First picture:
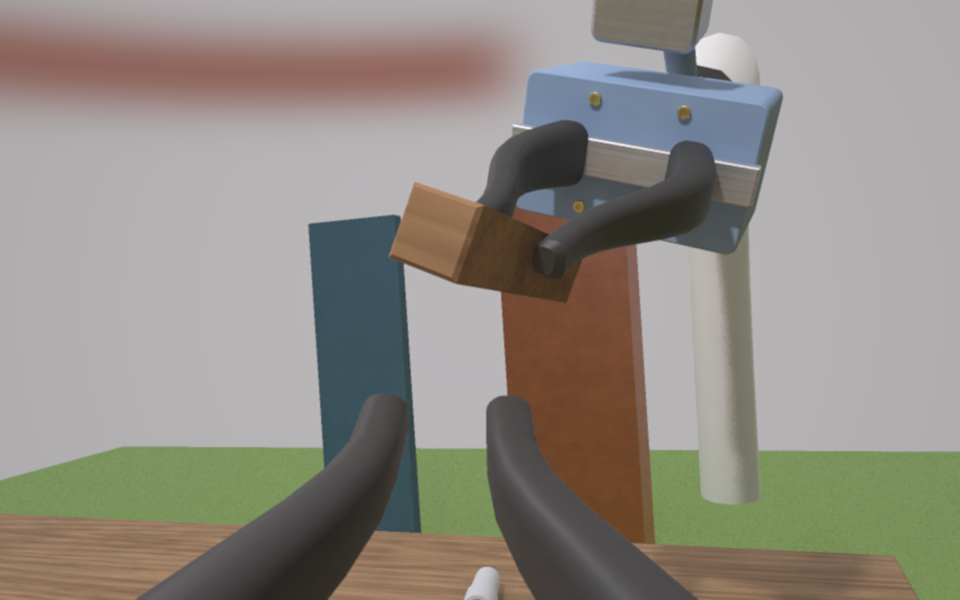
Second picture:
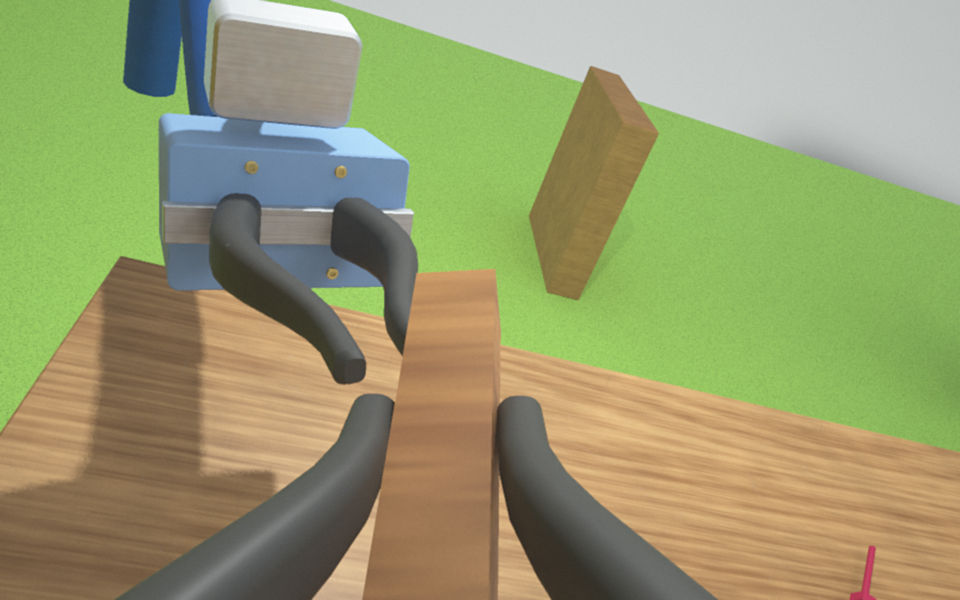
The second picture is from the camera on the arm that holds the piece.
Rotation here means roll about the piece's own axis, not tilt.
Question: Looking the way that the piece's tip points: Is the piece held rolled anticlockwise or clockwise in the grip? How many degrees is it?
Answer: 5.8° anticlockwise
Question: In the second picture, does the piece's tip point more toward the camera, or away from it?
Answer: away
